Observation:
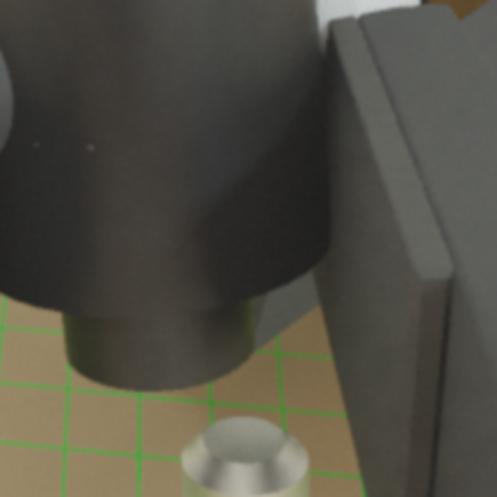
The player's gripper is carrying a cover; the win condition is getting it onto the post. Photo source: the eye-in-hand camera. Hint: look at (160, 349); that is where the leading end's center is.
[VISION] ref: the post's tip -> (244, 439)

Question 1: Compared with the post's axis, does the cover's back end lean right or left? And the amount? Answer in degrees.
Left, 3°
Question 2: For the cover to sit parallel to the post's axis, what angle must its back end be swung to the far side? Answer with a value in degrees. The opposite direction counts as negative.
-5
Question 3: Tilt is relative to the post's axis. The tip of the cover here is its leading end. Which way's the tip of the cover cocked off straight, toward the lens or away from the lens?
Toward
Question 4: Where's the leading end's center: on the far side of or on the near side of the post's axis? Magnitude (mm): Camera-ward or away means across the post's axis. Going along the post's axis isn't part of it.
Far side, 3 mm
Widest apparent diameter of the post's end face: 82 px
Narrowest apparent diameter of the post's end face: 46 px
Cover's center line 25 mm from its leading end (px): (130, 33)
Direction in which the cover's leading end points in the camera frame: [0.11, 0.96, 0.26]
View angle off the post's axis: 56°
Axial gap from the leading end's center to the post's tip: 6 mm
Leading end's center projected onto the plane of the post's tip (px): (163, 417)
